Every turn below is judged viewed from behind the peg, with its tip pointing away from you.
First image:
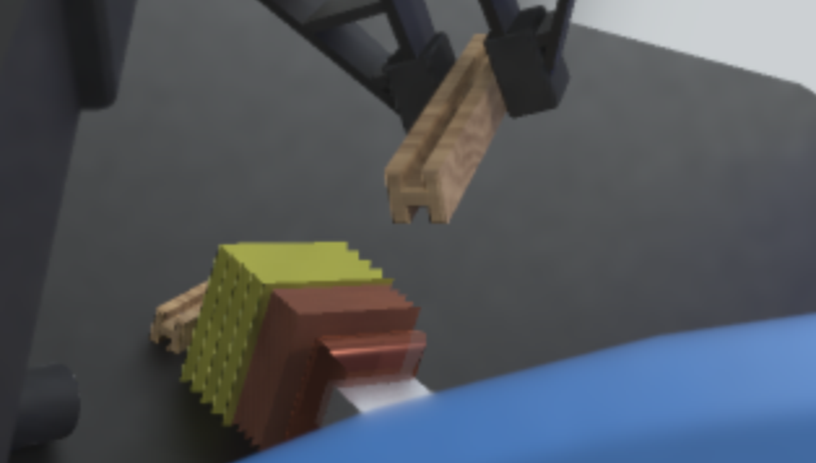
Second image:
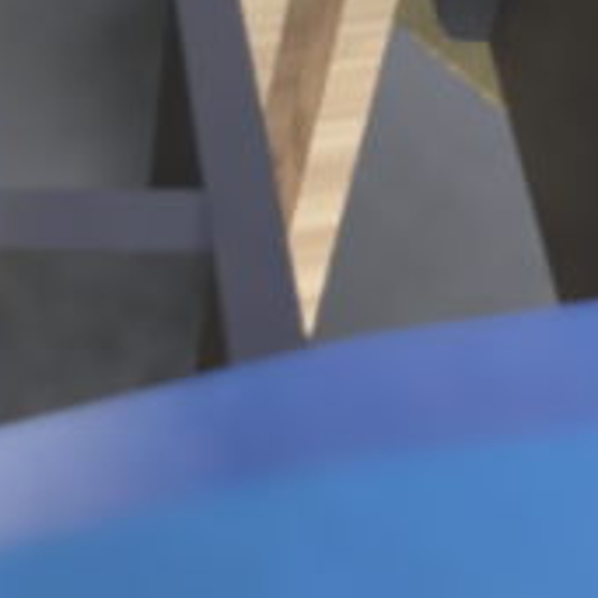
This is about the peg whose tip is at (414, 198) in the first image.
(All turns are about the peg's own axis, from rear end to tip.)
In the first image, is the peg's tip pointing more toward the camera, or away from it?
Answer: Toward
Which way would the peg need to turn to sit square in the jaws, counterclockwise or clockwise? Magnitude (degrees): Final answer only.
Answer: Clockwise, 12°
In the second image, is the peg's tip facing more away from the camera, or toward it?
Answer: Away
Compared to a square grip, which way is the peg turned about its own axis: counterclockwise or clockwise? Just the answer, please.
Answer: Counterclockwise
